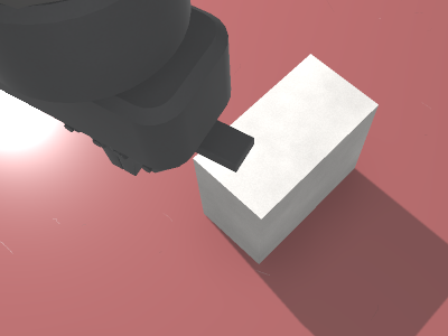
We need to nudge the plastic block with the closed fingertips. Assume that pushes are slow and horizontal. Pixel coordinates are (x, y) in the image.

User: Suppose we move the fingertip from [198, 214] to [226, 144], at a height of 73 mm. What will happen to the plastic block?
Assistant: It slides, and turns clockwise by about 20° (seen from above).
